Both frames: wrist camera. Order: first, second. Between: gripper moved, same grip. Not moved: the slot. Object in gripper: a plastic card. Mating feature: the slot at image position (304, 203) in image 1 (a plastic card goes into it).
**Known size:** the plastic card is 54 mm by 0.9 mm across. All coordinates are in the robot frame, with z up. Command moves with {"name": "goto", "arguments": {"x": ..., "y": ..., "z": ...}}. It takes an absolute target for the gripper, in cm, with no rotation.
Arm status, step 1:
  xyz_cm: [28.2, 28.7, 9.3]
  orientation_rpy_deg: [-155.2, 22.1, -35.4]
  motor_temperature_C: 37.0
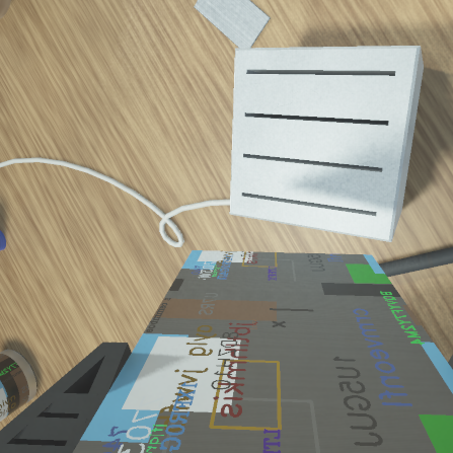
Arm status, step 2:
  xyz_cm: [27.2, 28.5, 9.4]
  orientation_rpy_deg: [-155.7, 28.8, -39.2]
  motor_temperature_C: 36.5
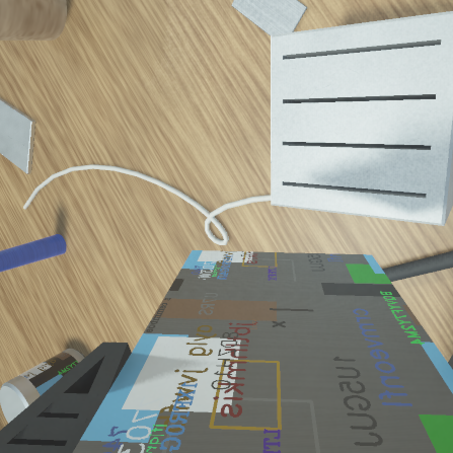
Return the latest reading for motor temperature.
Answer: 36.5 C

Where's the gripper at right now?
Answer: [27.2, 28.5, 9.4]
